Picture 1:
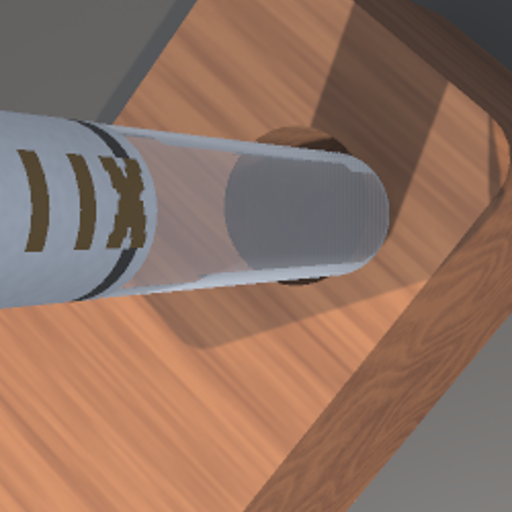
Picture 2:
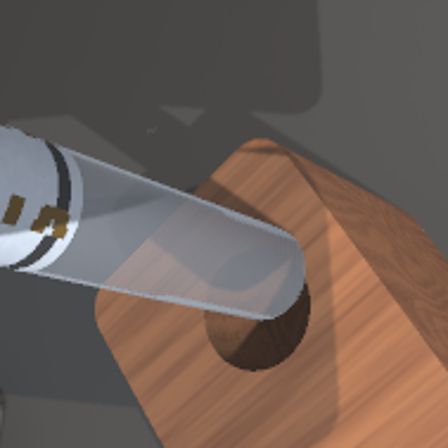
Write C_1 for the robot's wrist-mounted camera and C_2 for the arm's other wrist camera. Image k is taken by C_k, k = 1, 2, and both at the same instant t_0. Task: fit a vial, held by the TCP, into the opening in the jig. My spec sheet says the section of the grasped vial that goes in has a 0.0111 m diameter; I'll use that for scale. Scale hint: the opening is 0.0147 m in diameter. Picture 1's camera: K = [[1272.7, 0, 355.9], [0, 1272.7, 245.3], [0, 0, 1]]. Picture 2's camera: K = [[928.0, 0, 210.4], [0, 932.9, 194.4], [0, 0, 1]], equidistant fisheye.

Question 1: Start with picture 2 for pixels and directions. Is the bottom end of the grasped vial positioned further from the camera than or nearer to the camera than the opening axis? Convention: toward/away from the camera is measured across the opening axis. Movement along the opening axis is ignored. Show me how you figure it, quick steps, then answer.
Picture 2: tip at (268, 274), opening at (255, 309)
Picture 1: tip at (336, 214), opening at (294, 205)
Let g be the gap along the axis, d the offset away from picture 2's camera, and s the offset downward in picture 2
s ≈ -4.4 mm
In picture 2 it looks -0.6 mm out along the axis: 0.52 g + 0.85 d + 0.03 s = -0.6
In picture 1 it looks 0.6 mm across the axis (down is positive): -1.0 d - 0.01 s = 0.6
Solving: g = 0.0 mm, d = -0.6 mm
Final answer: nearer
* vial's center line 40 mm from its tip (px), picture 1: (74, 210)
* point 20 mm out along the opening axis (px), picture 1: (182, 203)
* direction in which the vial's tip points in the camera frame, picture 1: [0.39, -0.02, 0.92]
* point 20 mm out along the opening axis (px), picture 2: (154, 286)
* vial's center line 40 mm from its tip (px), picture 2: (28, 204)
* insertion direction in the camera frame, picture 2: [0.55, 0.21, 0.81]
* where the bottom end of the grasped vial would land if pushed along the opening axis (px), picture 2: (268, 274)
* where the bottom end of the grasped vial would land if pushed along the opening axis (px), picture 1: (337, 214)
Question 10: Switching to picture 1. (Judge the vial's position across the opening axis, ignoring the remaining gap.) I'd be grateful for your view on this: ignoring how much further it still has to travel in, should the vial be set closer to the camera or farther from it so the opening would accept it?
farther
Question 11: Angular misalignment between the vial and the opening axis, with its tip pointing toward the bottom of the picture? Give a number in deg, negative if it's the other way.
0
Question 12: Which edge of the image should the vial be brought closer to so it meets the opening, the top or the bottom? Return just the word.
top
